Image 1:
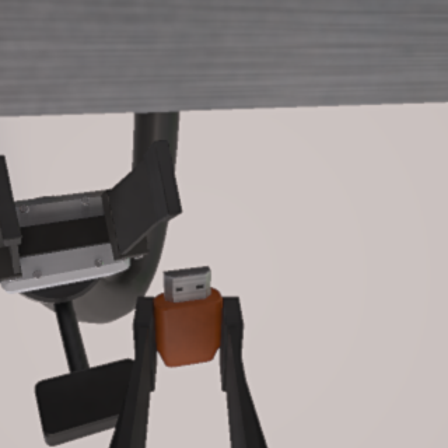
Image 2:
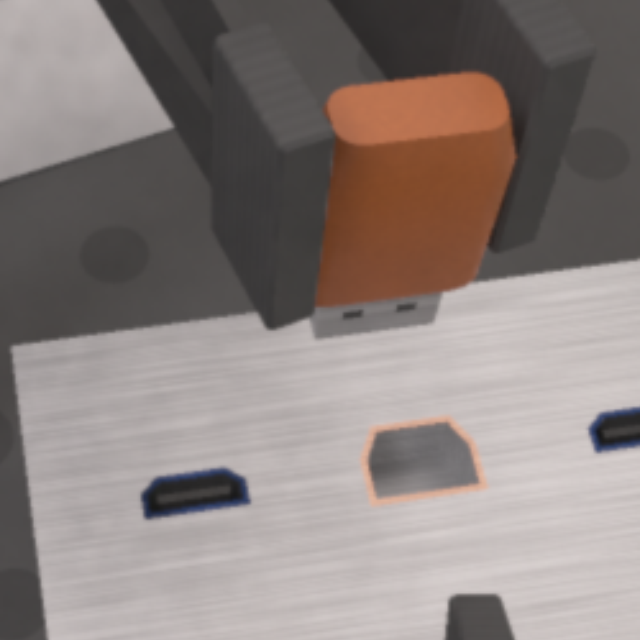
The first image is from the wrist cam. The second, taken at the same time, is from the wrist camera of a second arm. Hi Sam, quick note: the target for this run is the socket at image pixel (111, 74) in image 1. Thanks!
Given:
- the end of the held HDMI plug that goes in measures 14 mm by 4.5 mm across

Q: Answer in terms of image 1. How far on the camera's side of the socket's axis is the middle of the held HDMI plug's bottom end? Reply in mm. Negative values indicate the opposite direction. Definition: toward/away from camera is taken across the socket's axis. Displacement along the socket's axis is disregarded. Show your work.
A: Image 1: tip at (187,271), socket at (111,74)
Image 2: tip at (369,316), socket at (194,492)
Let g be the gap along the axis, d the offset away from image 1's camera, and s the offset to the right in image 1
s ≈ 17.7 mm
In image 1 it looks 52.9 mm out along the axis: 0.98 g - 0.17 d + 0.02 s = 52.9
In image 2 it looks 20.0 mm out along the axis: 0.44 g - 0.85 d + 0.29 s = 20.0
Solving: g = 55.6 mm, d = 11.3 mm
Answer: -11.3
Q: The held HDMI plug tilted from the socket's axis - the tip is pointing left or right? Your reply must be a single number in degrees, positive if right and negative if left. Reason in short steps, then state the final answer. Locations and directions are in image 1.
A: Tip at (187,271)
30 mm back along its center line: (188,349)
If it were straight, that would be at (185,348)
The difference has a component of 3.2 px right
At about 3.05 px/mm, that's 3.2 / 3.05 = 1.0 mm
Its tail end leans asin(1.0 / 30) = 2° that way, so its tip points left
Answer: -2
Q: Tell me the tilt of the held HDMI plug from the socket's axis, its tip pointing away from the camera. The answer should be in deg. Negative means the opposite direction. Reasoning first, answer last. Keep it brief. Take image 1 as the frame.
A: Tip at (187,271)
30 mm back along its center line: (188,349)
If it were straight, that would be at (185,348)
The difference has a component of 1.2 px toward the camera
At about 2.1 px/mm, that's 1.2 / 2.1 = 0.6 mm
Its tail end leans asin(0.6 / 30) = 1° that way, so its tip points away from the camera
Answer: +1
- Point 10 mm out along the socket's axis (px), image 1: (114,124)
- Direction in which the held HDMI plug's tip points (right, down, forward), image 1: [-0.01, -0.84, -0.54]
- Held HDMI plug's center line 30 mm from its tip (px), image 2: (412,133)
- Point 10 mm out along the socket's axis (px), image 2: (193,461)
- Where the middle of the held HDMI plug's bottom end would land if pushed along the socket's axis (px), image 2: (328,520)
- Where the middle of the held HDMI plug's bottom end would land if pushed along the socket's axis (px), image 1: (194,65)
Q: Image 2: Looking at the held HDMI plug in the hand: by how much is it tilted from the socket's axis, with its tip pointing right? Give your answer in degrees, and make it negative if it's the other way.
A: -1
